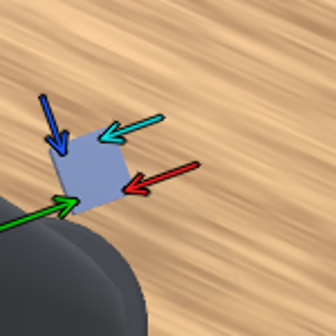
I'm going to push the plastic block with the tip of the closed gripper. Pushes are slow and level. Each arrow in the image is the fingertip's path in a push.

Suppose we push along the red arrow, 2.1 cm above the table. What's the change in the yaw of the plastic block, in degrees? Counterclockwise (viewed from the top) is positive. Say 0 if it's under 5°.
-35
